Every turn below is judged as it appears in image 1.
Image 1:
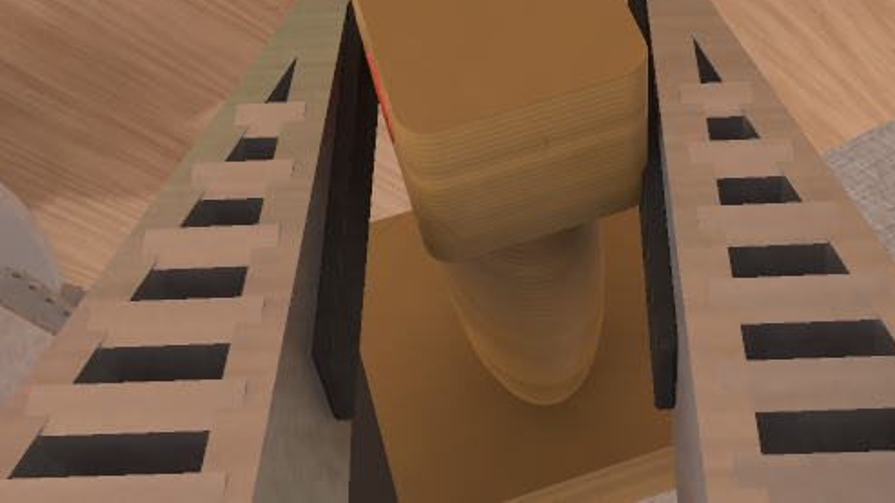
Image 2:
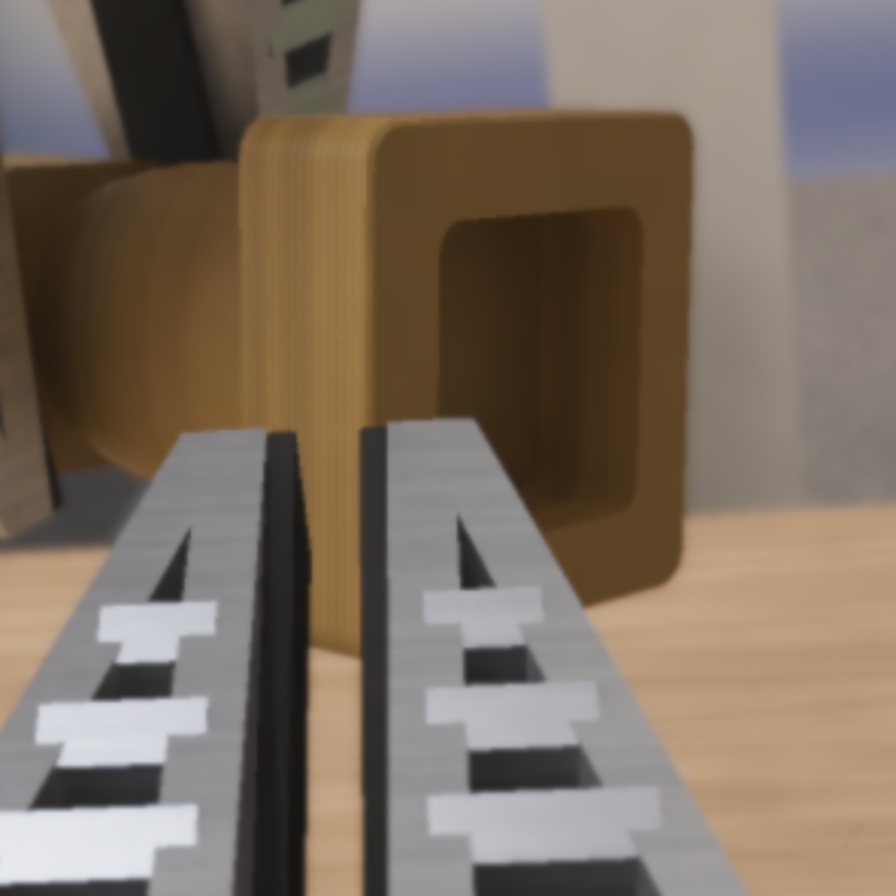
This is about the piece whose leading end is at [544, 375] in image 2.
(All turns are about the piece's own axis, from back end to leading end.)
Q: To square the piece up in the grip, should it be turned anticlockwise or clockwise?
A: clockwise
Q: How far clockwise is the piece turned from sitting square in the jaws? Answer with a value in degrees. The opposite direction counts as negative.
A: -16.9
